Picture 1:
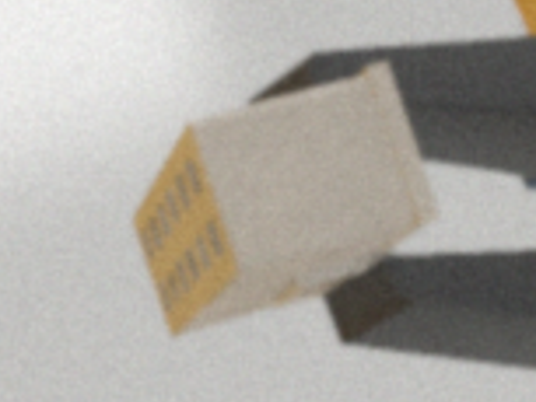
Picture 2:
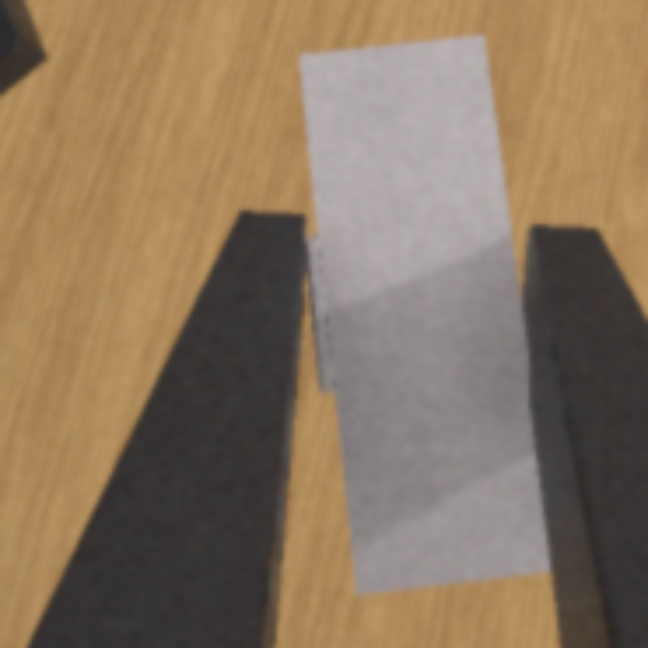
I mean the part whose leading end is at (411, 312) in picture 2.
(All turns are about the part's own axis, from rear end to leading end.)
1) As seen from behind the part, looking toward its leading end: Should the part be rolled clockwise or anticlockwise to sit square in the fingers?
clockwise
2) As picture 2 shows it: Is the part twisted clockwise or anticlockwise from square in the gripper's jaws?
anticlockwise
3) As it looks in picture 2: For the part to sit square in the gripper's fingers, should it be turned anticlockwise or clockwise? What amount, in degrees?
9° clockwise
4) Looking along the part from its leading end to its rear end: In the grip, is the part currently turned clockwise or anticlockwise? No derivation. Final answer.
clockwise
